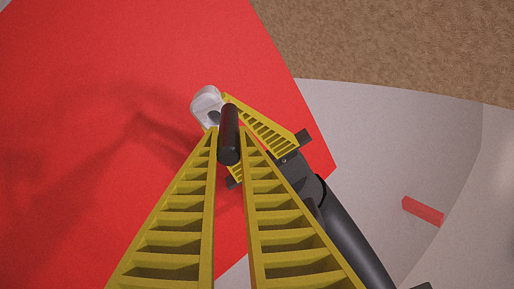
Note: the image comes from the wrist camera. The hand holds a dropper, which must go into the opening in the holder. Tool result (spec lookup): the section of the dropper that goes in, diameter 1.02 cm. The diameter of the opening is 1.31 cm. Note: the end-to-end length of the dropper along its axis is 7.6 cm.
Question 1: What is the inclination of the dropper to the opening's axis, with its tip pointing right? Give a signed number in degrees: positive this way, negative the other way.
1

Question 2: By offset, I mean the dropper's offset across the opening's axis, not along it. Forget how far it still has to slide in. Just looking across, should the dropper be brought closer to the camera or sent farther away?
farther away

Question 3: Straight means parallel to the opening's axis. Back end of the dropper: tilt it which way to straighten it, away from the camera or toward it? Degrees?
Toward the camera, 2°

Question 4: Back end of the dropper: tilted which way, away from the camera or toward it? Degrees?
Away from the camera, 2°
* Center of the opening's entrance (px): [214, 118]
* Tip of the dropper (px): [229, 100]
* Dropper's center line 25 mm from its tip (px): [229, 113]
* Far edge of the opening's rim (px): [213, 125]
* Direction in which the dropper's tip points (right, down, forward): [-0.09, -0.52, 0.85]
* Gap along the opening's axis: 1 mm
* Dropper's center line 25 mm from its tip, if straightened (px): [229, 112]
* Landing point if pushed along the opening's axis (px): [229, 99]
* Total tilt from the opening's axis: 2°
